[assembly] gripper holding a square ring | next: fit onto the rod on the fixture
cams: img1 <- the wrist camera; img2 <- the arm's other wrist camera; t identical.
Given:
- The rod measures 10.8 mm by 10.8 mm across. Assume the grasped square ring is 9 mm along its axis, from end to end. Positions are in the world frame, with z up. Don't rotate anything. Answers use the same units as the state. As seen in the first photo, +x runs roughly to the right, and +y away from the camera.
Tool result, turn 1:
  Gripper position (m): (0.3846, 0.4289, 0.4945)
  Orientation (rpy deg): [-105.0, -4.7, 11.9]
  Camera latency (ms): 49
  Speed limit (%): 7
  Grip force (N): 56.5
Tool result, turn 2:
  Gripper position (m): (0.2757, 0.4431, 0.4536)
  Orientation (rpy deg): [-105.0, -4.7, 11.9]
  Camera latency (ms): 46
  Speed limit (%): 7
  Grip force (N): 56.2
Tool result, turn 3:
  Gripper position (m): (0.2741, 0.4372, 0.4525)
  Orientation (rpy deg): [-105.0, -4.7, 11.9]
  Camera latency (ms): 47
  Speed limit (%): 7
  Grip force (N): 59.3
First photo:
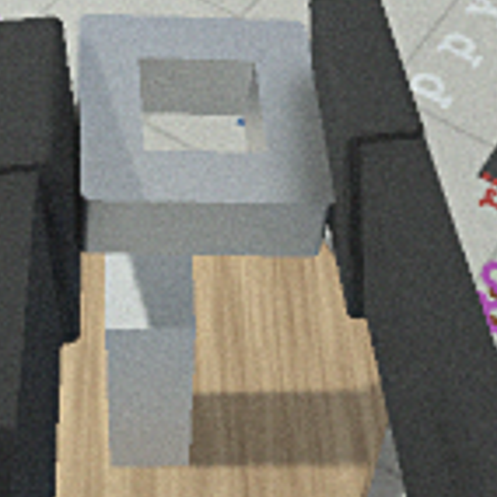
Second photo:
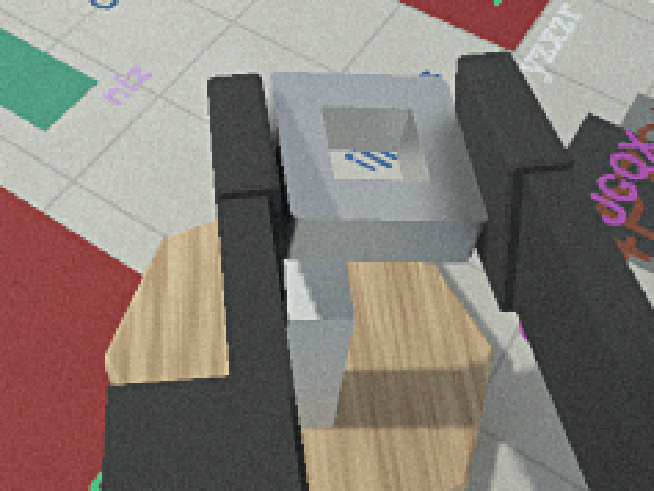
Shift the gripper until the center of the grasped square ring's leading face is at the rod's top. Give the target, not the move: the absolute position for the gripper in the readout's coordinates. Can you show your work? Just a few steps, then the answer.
Now at (0.2741, 0.4372, 0.4525)
Move by (-0.0041, -0.0031, -0.0224)
x: 0.2741 - 0.0041 = 0.2700
y: 0.4372 - 0.0031 = 0.4341
z: 0.4525 - 0.0224 = 0.4301
So: (0.2700, 0.4341, 0.4301)

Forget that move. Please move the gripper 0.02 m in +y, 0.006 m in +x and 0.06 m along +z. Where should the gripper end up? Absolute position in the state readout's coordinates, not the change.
(0.2801, 0.4572, 0.5125)

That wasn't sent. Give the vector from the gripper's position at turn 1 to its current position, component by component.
(-0.1105, 0.0083, -0.0420)
